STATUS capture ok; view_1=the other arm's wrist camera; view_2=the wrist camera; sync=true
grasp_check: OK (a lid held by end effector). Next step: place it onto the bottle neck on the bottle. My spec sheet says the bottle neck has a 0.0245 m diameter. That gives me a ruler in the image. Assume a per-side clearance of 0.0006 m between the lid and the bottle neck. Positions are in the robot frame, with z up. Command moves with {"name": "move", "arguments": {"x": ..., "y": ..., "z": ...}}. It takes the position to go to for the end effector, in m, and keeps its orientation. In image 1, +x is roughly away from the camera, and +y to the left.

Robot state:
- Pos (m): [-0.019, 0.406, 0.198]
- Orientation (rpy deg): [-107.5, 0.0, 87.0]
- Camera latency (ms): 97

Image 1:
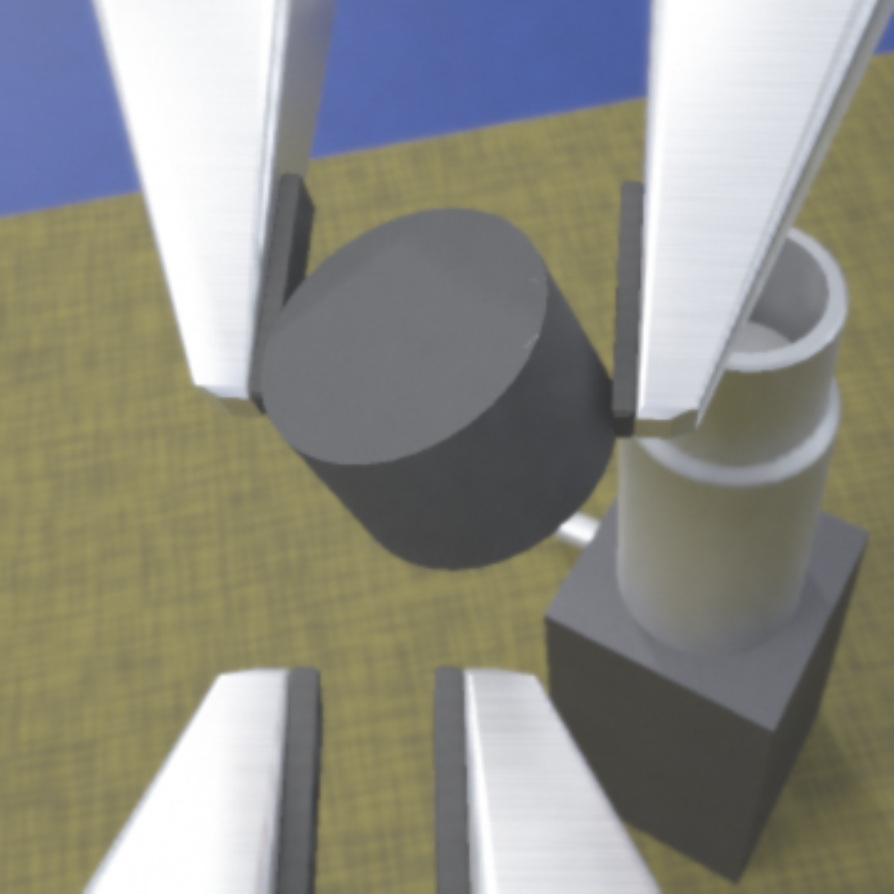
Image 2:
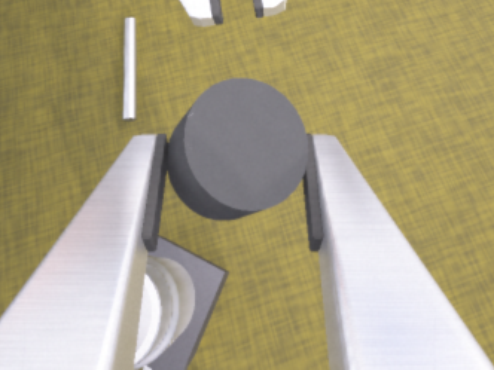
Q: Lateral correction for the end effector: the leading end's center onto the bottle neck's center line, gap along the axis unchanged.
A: {"name": "move", "arguments": {"x": 0.014, "y": 0.377, "z": 0.198}}
